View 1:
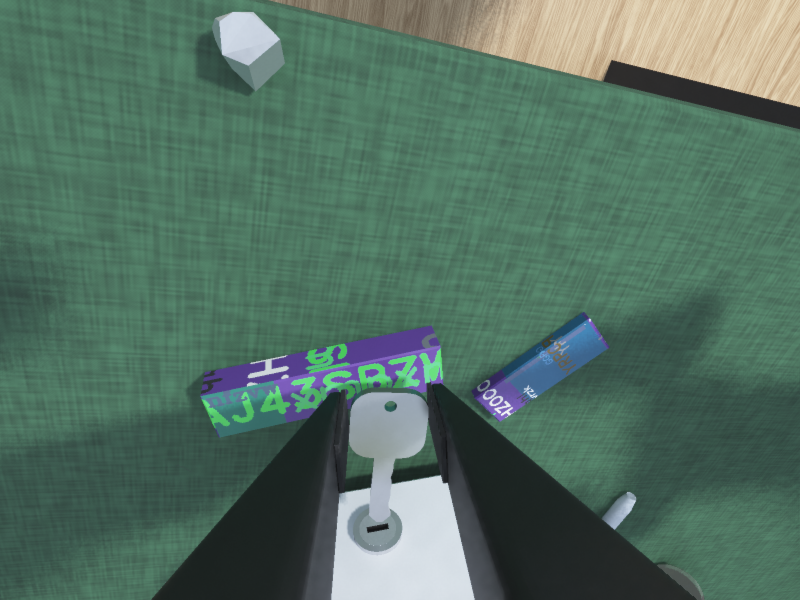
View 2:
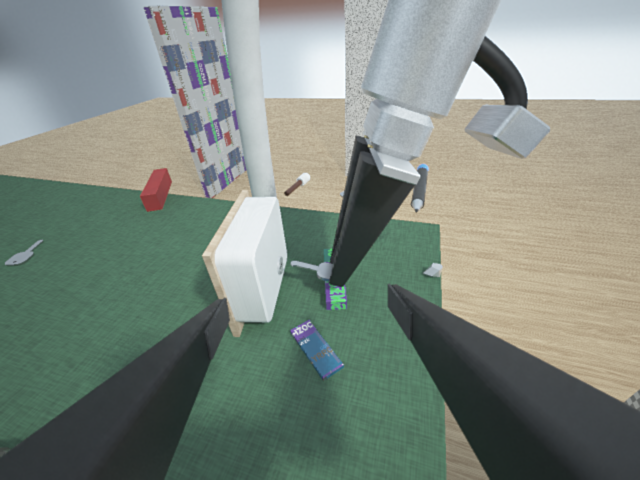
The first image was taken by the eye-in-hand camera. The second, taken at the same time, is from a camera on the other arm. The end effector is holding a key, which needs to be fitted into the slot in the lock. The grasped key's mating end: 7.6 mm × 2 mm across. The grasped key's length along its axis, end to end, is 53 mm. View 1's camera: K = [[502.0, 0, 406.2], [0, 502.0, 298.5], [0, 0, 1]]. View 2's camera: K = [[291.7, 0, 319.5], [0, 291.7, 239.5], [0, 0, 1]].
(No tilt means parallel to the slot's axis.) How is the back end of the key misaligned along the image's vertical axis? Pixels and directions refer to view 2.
Tilted down
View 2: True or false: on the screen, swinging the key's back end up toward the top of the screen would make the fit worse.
False
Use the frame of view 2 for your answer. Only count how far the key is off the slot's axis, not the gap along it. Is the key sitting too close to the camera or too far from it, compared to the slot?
Too close
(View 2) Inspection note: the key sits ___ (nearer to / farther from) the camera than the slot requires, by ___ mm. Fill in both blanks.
Nearer to, 2.6 mm
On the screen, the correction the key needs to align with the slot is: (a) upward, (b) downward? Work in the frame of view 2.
(b) downward
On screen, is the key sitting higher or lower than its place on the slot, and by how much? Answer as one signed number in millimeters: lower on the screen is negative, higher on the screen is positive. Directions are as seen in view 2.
+2.5 mm
